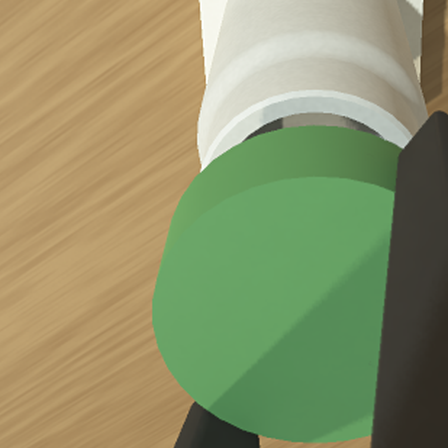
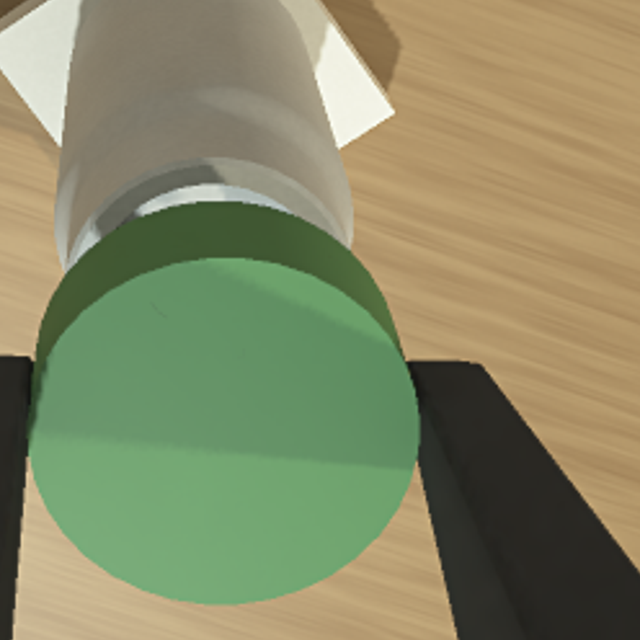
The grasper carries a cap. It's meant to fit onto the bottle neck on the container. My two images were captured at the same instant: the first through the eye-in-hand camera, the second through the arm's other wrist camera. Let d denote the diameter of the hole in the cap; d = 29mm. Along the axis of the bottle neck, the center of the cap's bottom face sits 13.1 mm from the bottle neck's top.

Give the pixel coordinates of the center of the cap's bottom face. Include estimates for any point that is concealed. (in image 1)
(316, 258)
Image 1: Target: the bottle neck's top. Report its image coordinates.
(314, 199)
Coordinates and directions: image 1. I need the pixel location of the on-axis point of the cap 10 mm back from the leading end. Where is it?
(317, 313)
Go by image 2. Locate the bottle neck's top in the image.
(210, 296)
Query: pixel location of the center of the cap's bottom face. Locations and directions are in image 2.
(216, 366)
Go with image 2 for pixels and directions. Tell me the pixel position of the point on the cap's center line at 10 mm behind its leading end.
(222, 428)
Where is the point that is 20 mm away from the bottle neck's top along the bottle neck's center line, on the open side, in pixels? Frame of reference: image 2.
(221, 407)
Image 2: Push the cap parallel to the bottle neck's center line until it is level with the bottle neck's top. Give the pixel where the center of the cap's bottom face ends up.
(209, 296)
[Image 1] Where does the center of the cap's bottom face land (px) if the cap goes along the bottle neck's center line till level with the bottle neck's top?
(315, 199)
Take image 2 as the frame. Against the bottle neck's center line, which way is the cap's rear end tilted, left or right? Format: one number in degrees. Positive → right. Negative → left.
-0.1
